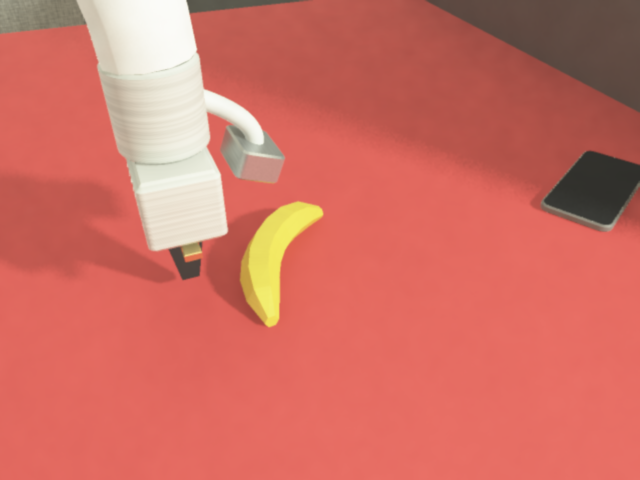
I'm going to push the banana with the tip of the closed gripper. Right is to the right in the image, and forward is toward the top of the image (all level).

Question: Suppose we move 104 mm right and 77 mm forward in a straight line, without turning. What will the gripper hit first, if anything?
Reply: The banana
